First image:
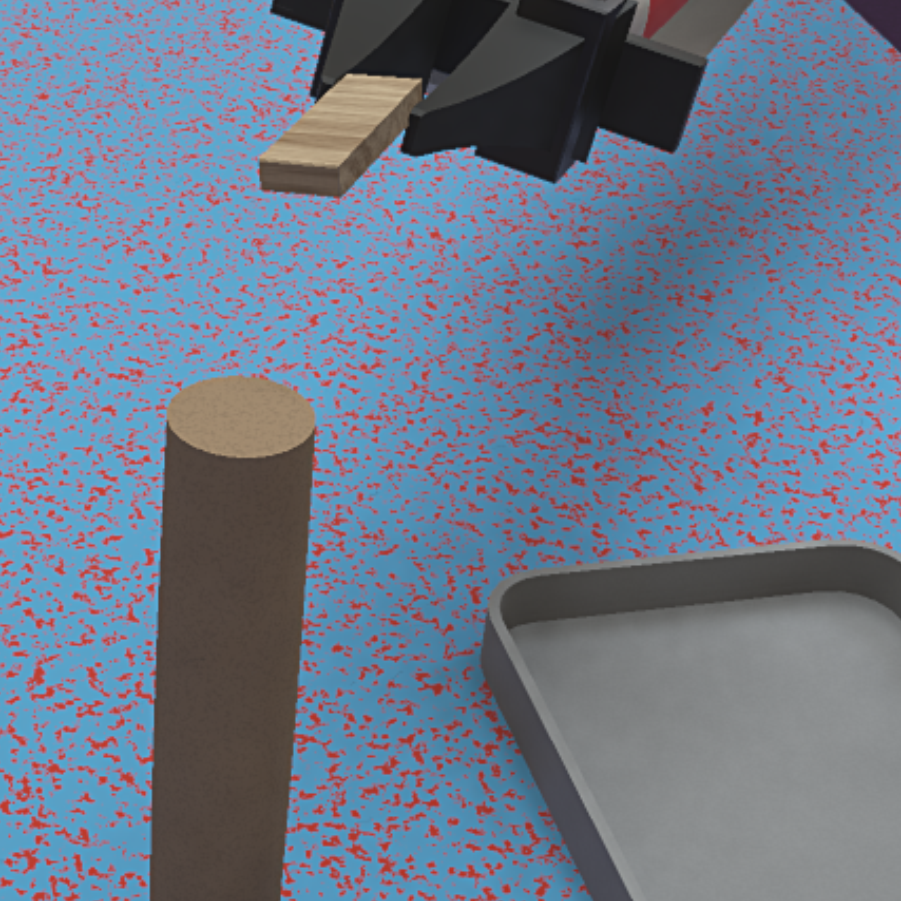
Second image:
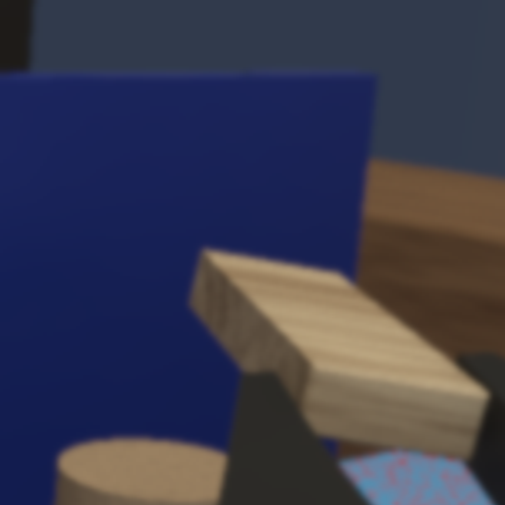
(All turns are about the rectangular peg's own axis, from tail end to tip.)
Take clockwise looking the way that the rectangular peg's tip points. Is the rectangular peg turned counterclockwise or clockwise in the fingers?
clockwise
